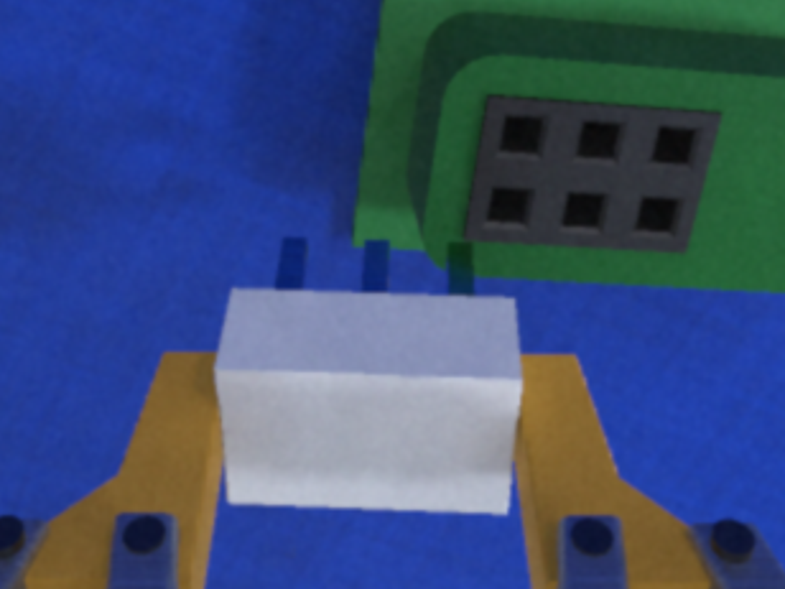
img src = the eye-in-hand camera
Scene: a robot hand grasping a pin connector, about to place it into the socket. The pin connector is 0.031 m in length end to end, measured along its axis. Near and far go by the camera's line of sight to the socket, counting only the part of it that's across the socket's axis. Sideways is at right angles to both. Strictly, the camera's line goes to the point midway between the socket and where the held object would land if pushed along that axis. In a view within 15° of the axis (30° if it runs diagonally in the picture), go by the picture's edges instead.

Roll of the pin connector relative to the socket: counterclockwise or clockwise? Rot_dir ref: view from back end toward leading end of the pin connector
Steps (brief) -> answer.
Across its leading end, its midline runs from [284, 276] to [469, 282]
Matched to the socket, that would run from [285, 268] to [468, 291]
So it's rolled about 7° counterclockwise
So: counterclockwise
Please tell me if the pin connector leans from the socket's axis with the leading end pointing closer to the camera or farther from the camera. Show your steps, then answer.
Leading end at [376, 279]
30 mm back along its center line: [367, 440]
If it were straight, that would be at [401, 409]
The difference has a component of 21.5 px farther from the camera
At about 6.44 px/mm, that's 21.5 / 6.44 = 3.3 mm
Its back end leans asin(3.3 / 30) = 6° that way, so its leading end points closer to the camera
So: closer
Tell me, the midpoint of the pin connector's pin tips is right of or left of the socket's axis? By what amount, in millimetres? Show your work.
Leading end at [376, 279], socket at [591, 178]
Gap along the axis ≈ 5.9 mm
Pushed straight in, it lands at [373, 259]
Its miss has a component of 233.0 px left
Scale that way ≈ 6.52 px/mm
Offset = 233.0 / 6.52 = 35.7 mm
So: 35.7 mm left
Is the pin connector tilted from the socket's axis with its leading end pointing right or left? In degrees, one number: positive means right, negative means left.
11
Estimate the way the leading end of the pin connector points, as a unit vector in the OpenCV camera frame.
[0.04, -0.54, 0.84]
